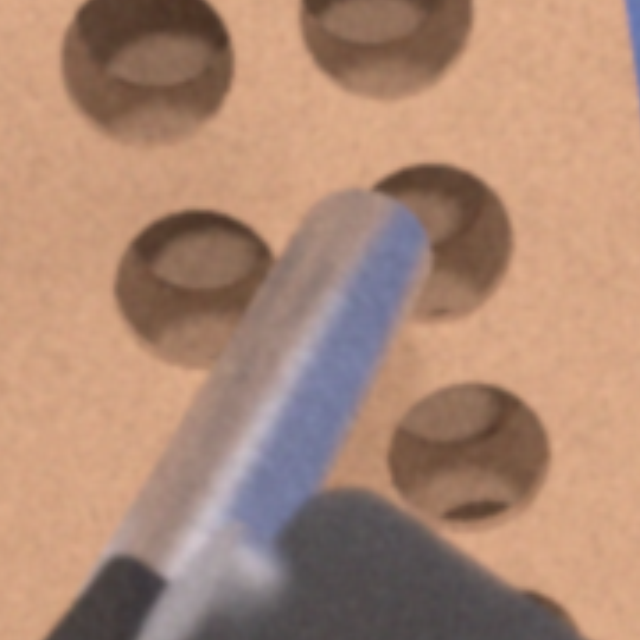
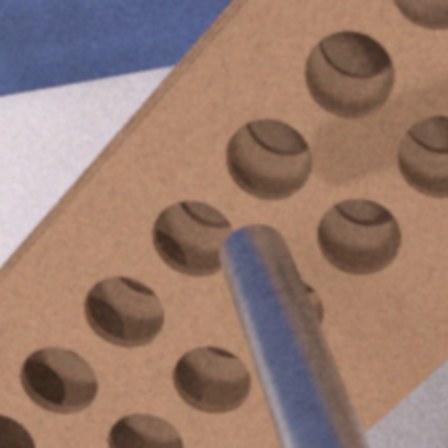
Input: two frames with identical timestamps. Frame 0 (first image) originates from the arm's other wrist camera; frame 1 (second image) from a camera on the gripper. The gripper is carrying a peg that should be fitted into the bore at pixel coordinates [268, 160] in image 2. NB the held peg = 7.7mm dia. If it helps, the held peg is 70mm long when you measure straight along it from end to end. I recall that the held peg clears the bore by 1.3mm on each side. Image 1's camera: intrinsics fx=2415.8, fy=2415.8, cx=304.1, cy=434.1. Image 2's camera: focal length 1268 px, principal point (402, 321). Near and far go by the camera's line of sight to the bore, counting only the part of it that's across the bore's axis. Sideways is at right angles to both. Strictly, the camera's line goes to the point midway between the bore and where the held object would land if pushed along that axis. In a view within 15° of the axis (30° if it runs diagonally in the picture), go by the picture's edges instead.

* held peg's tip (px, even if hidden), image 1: (365, 247)
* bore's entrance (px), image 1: (429, 245)
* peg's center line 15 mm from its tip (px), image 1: (290, 386)
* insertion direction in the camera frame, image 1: [-0.03, -0.37, 0.93]
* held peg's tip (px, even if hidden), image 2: (252, 251)
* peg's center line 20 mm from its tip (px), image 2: (292, 359)
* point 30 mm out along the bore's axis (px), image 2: (224, 277)
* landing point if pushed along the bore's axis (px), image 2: (268, 206)
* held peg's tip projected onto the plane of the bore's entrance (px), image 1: (354, 186)

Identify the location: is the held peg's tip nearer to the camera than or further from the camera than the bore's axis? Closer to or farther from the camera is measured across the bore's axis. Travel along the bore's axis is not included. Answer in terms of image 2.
further

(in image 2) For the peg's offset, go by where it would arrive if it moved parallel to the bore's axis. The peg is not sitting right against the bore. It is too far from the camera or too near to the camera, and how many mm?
Too far from the camera, by 5.5 mm.

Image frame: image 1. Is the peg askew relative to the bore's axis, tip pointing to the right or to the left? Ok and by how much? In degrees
19.6 degrees right
